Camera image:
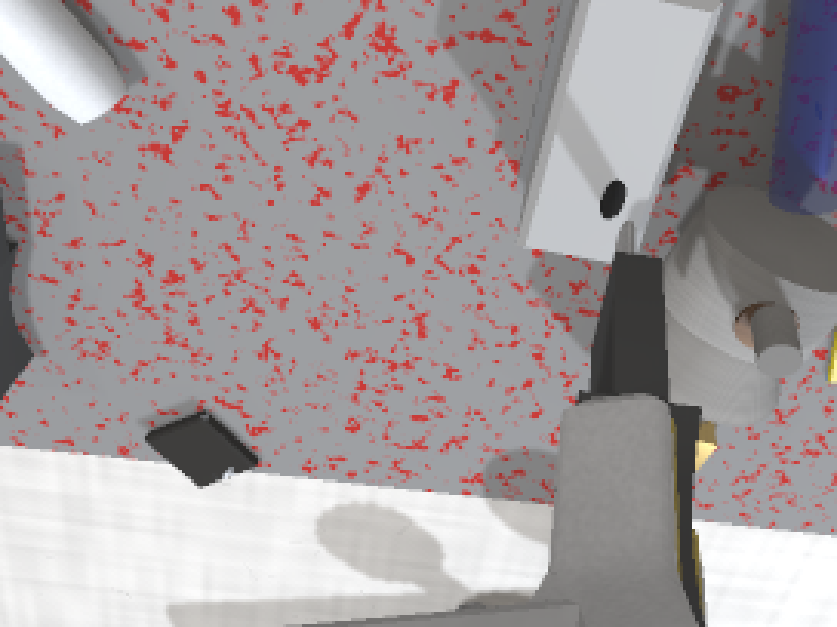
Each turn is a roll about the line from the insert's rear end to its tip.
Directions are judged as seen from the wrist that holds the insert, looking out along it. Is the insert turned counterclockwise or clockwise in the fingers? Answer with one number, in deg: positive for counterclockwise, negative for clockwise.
-21
